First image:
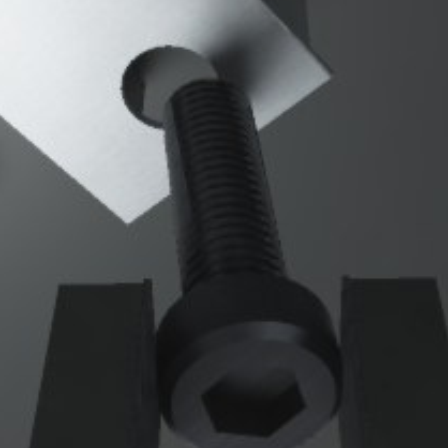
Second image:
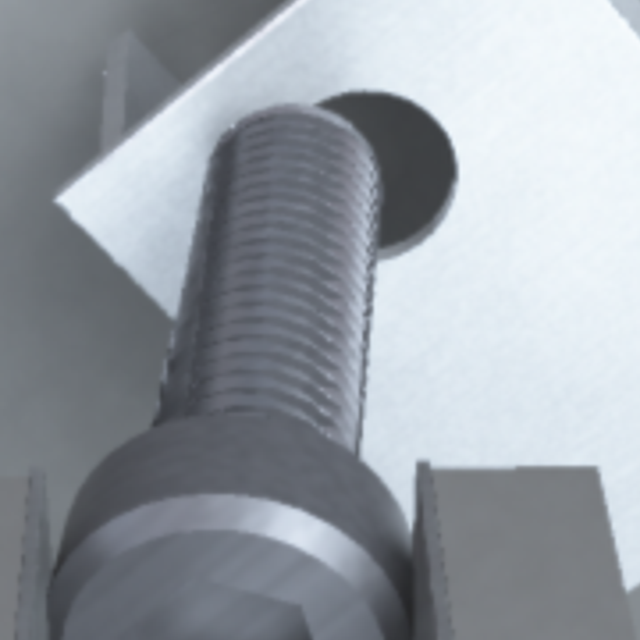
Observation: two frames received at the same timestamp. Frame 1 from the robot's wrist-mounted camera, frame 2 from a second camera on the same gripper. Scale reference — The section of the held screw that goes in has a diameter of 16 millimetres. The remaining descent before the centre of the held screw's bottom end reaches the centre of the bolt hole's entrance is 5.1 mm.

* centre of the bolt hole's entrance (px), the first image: [170, 89]
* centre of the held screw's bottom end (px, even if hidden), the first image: [207, 115]
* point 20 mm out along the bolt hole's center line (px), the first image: [165, 155]
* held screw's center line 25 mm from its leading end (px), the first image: [220, 198]
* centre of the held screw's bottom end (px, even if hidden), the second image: [294, 180]
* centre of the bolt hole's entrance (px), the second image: [363, 178]
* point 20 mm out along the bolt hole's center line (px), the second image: [378, 277]
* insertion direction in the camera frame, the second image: [0.00, -0.54, 0.84]
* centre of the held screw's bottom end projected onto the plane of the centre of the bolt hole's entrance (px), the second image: [292, 157]
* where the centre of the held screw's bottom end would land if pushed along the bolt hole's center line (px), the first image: [207, 99]
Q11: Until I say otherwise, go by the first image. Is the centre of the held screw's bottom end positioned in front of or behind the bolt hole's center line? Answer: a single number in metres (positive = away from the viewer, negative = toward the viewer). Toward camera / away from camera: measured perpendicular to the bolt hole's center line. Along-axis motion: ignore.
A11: 0.002
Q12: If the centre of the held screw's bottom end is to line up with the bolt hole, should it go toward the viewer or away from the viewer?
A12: toward
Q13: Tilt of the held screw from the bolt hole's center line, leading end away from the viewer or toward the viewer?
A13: away
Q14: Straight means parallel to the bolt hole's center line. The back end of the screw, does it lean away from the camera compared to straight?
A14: No
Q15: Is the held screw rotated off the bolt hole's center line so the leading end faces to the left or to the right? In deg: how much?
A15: 6 degrees left
